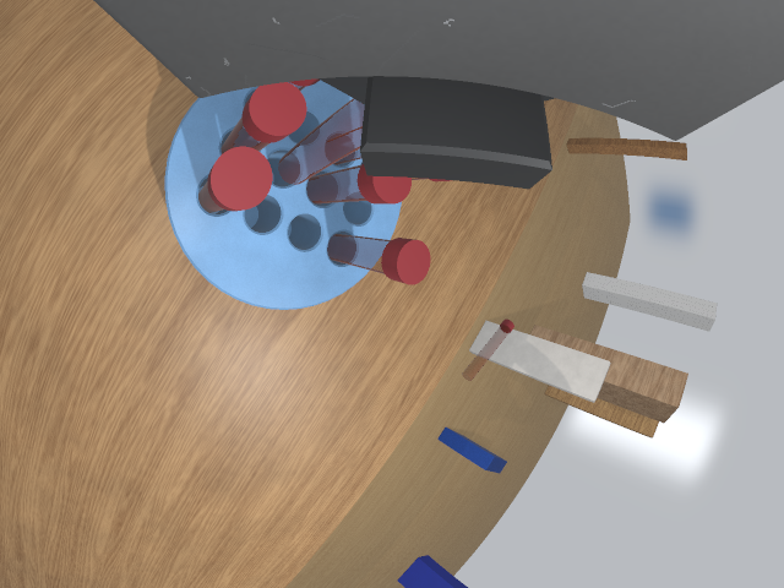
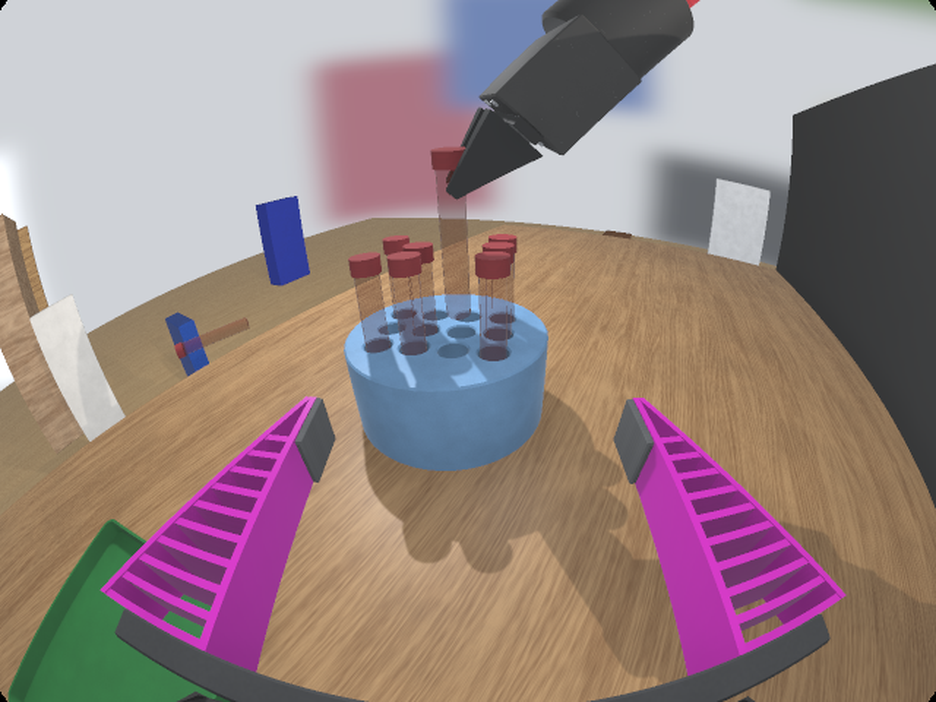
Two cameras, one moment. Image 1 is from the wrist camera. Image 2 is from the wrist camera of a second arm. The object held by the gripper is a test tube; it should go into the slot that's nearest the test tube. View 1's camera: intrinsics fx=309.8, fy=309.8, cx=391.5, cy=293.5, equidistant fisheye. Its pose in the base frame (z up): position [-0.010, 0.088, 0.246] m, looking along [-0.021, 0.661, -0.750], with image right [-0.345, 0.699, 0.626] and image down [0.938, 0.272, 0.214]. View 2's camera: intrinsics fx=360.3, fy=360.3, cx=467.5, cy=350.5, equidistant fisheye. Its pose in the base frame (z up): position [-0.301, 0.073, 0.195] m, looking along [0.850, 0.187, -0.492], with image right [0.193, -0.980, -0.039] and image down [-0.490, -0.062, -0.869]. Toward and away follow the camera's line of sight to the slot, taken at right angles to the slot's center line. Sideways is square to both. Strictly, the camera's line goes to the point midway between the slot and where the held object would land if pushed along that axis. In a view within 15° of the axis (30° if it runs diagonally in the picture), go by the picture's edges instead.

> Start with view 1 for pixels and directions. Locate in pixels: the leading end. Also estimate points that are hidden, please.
(293, 169)
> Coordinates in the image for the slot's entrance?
(283, 167)
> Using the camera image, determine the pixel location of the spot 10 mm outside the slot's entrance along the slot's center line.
(289, 165)
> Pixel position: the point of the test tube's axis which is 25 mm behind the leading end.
(314, 153)
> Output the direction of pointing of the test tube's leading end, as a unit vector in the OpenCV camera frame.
[-0.65, -0.04, 0.76]
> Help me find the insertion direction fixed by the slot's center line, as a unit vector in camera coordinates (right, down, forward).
[-0.63, -0.21, 0.75]
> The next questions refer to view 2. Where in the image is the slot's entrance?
(461, 331)
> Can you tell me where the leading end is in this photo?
(458, 313)
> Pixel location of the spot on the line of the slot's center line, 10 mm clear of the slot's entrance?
(460, 319)
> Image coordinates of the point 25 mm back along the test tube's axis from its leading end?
(456, 285)
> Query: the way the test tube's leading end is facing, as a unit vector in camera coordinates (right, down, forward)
[0.04, 0.77, 0.64]
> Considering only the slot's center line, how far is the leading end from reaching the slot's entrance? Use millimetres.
14 mm
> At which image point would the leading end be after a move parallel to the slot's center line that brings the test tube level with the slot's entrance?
(459, 329)
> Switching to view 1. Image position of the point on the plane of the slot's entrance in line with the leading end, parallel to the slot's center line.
(285, 172)
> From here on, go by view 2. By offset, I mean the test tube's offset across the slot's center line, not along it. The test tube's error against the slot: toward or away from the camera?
Away
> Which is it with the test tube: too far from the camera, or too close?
Too far from the camera, 2 mm.
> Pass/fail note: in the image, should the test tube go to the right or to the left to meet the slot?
To the right
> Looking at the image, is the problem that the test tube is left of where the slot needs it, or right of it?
It's left of it.
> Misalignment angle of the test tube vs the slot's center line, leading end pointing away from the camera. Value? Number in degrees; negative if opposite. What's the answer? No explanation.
+10
